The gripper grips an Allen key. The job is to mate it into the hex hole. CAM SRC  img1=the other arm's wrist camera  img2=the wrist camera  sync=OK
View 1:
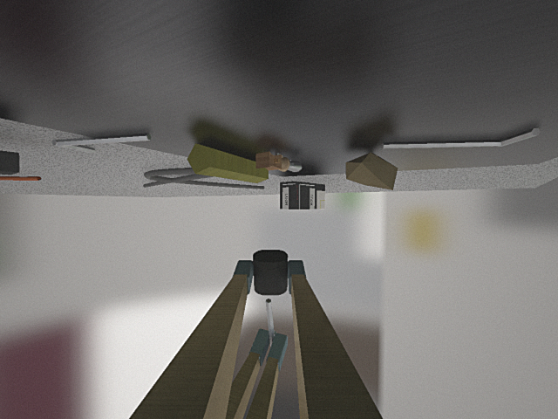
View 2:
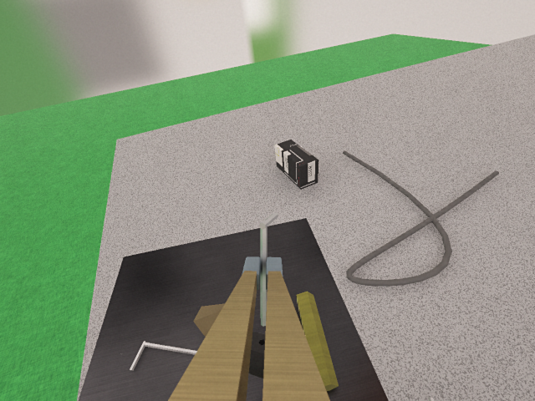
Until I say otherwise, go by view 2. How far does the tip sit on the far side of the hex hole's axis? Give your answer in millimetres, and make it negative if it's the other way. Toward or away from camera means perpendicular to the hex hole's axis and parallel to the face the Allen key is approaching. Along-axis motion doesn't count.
3
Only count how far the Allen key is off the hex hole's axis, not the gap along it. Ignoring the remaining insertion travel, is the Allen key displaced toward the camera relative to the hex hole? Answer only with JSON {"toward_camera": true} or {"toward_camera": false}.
{"toward_camera": false}
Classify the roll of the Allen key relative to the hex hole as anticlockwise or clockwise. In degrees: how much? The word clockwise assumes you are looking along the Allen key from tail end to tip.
Can't tell exactly from this view: somewhere between 16.0° clockwise and 26.0° anticlockwise. A closer look or another angle would help.
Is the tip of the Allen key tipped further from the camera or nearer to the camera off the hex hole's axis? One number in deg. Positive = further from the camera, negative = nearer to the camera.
-8.9
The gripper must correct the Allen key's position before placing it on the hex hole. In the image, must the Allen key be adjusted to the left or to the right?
To the left
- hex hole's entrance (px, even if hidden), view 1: (267, 289)
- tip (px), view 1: (268, 300)
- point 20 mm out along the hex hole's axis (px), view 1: (268, 315)
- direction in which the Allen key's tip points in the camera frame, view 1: [-0.05, -0.86, -0.50]
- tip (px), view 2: (263, 324)
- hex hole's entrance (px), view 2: (262, 342)
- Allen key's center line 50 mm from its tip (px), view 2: (263, 249)
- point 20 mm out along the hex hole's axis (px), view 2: (261, 317)
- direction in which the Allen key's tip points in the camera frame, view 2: [0.00, 0.98, 0.21]
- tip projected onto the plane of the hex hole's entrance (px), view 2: (263, 337)
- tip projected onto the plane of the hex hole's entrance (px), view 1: (268, 285)
